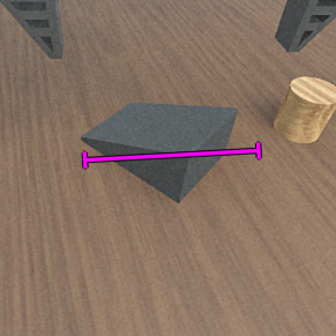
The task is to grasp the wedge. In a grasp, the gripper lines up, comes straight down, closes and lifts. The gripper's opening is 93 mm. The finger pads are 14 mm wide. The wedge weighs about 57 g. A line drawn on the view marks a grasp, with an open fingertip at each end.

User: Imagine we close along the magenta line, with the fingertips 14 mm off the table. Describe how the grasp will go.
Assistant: It slips out as the fingers close.
